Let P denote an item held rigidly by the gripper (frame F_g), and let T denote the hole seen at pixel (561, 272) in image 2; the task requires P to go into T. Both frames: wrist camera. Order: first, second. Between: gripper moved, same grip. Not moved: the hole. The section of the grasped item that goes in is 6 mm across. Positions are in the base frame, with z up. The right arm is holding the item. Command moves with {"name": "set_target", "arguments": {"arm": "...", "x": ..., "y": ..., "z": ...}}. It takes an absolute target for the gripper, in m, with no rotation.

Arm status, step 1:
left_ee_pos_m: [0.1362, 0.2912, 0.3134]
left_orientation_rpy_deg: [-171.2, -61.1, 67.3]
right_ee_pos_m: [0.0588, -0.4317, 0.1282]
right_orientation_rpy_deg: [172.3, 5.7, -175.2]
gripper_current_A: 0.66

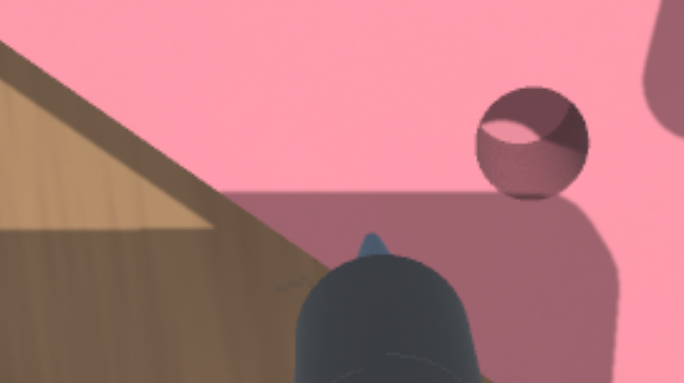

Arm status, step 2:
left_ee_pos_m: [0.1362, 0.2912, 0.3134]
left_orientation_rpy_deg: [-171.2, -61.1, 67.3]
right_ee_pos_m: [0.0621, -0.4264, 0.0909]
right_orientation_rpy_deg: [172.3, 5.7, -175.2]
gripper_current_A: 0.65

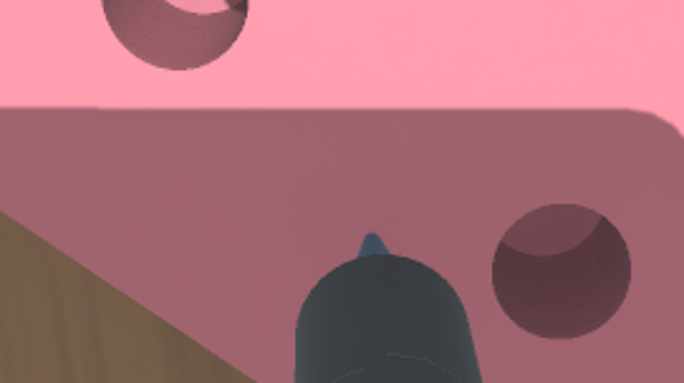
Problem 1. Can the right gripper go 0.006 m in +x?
{"name": "set_target", "arguments": {"arm": "right", "x": 0.0681, "y": -0.4264, "z": 0.0909}}
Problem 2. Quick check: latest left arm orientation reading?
[-171.2, -61.1, 67.3]
